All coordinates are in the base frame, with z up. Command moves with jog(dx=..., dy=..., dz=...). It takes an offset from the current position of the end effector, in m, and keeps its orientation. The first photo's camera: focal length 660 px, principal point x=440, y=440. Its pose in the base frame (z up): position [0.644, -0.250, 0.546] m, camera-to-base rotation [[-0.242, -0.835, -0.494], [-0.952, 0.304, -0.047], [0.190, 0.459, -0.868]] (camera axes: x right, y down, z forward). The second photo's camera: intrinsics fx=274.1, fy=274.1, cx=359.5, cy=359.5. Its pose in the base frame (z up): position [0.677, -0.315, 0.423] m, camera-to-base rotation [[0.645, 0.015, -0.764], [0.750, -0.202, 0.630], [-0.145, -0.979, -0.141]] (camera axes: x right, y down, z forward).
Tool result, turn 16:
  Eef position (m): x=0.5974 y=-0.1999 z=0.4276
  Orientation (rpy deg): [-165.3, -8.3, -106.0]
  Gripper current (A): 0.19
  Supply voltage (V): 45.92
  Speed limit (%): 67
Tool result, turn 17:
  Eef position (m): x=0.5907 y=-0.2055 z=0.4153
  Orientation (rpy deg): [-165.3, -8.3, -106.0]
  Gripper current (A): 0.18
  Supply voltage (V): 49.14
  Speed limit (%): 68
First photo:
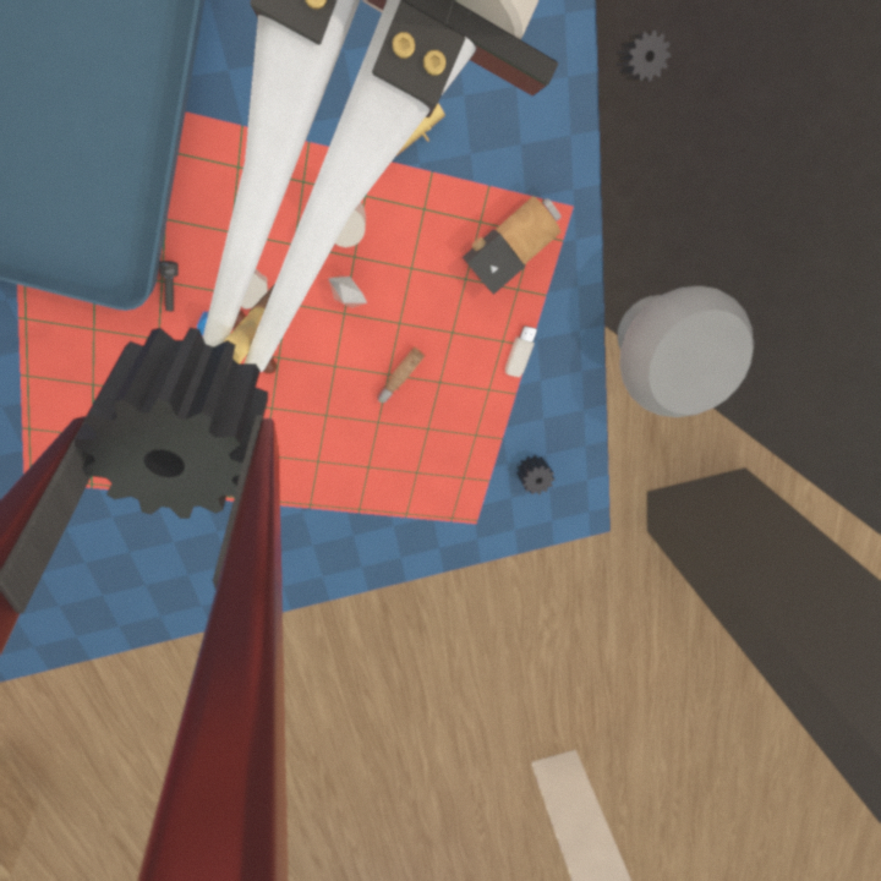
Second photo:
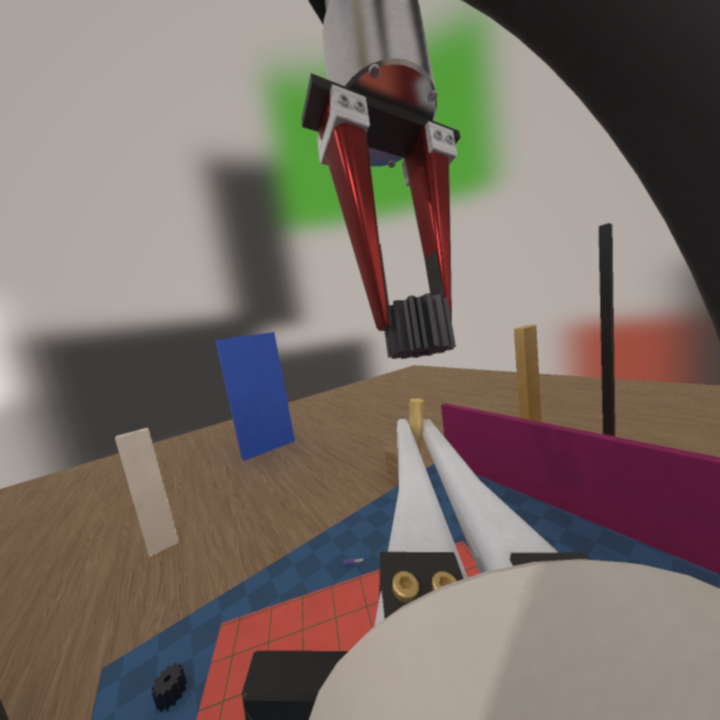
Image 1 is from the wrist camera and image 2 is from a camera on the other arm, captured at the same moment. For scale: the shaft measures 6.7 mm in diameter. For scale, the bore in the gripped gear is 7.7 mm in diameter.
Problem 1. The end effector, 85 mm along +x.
jog(dx=0.0850, dy=0.0000, dz=0.0000)
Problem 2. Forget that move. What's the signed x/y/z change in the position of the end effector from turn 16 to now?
x=-0.0067 y=-0.0056 z=-0.0123
